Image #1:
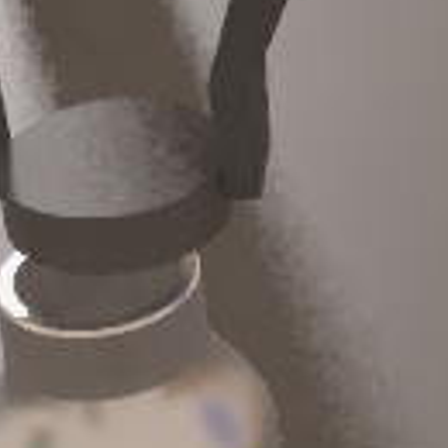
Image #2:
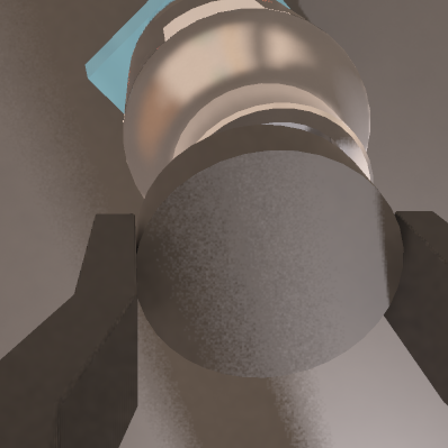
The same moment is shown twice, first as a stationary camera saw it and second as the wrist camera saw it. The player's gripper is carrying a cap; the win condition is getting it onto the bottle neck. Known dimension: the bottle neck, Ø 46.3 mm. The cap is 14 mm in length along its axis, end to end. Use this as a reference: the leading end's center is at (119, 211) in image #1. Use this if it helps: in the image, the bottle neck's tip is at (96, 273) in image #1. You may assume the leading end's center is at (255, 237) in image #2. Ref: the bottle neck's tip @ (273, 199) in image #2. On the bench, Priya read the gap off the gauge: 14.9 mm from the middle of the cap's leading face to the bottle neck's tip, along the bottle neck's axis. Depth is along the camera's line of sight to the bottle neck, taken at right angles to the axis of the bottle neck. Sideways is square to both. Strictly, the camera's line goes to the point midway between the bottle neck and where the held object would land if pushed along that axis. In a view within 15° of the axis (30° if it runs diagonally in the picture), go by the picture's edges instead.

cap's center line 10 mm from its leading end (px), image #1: (114, 172)
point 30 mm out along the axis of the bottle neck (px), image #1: (80, 157)
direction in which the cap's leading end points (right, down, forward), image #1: [0.10, 0.89, 0.44]
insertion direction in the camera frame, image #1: [0.10, 0.89, 0.44]
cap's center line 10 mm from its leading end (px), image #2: (263, 262)
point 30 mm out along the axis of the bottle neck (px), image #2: (304, 268)
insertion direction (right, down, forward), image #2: [0.01, -0.42, 0.91]
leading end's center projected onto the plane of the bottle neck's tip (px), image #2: (244, 206)
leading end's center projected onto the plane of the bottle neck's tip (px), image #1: (127, 268)
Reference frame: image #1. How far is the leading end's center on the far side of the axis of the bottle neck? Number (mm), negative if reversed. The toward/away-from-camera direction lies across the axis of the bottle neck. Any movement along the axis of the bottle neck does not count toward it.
0.2
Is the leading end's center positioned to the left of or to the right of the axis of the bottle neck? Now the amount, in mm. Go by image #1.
right, 7.0 mm
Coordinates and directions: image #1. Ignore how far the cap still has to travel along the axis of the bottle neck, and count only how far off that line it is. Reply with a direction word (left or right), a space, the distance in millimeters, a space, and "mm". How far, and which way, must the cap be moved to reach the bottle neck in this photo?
left 7.0 mm
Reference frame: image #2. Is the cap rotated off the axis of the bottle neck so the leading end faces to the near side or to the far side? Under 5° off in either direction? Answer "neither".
neither
